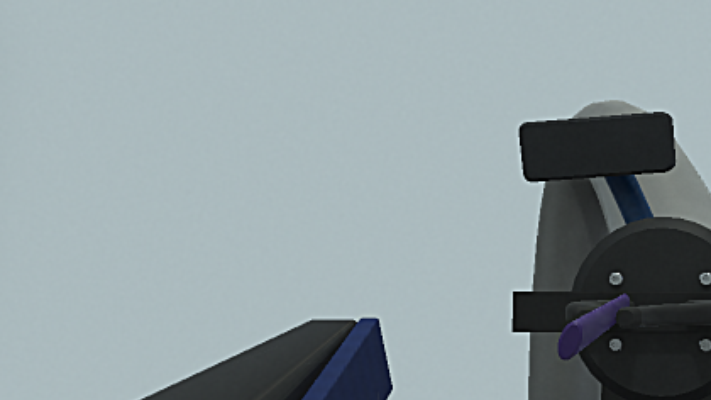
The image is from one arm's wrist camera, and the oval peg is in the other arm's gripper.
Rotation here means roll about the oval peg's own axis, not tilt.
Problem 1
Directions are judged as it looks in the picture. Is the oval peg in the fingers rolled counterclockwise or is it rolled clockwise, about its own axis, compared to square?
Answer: clockwise

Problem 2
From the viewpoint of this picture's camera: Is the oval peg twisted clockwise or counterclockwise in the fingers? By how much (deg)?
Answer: clockwise, 21°

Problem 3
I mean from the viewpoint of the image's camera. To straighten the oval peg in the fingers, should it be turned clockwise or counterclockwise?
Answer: counterclockwise

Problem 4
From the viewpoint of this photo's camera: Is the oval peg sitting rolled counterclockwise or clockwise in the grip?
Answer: clockwise

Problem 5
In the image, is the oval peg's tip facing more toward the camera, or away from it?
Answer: toward
